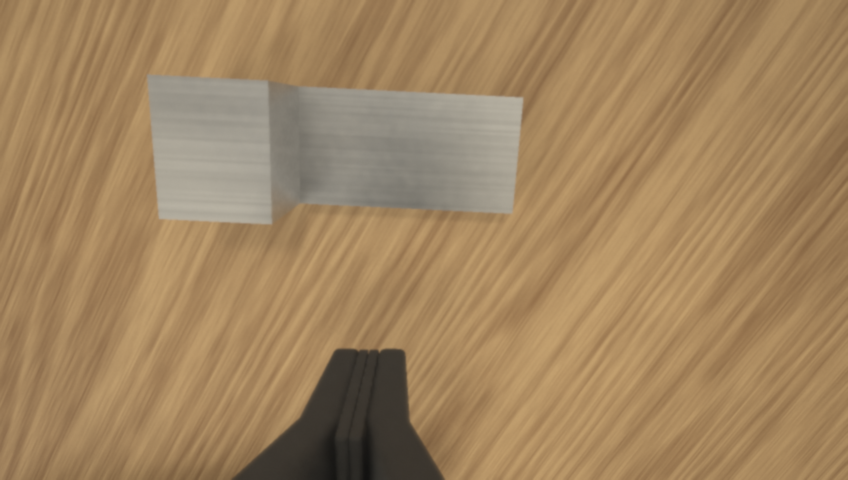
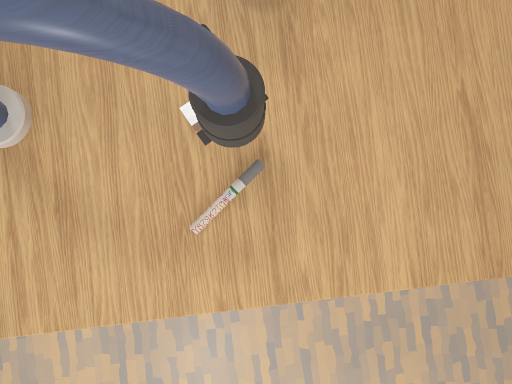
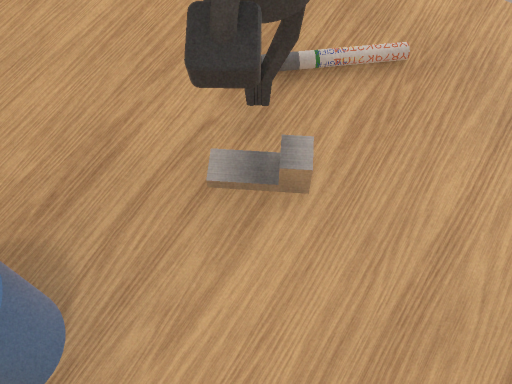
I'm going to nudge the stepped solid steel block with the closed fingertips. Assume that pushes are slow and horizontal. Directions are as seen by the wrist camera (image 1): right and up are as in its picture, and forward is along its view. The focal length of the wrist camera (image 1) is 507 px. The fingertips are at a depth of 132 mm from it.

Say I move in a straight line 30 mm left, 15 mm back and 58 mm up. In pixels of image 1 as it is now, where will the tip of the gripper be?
[233, 153]

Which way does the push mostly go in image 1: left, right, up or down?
up

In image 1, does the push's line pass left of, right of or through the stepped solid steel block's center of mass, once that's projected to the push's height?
Left of it

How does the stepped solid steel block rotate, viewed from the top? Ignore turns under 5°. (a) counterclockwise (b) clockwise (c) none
b
